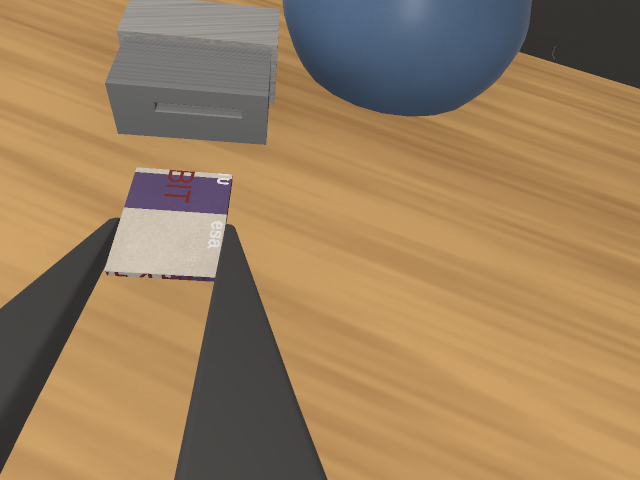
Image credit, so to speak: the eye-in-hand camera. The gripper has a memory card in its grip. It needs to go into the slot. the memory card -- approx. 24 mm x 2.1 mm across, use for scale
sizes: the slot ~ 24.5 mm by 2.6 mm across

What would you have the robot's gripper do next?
It's lined up and straight, so slide it straight in.
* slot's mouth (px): (198, 110)
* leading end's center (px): (185, 173)
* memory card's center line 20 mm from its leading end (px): (171, 233)
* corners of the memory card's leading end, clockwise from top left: (136, 166), (232, 174), (232, 179), (138, 172)
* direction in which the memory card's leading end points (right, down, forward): [-0.01, -0.79, 0.61]

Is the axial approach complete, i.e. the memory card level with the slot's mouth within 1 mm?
no
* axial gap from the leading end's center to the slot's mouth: 25.7 mm
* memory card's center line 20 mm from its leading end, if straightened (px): (172, 233)
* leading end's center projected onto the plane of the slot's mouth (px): (198, 110)
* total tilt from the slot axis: 0.7 degrees
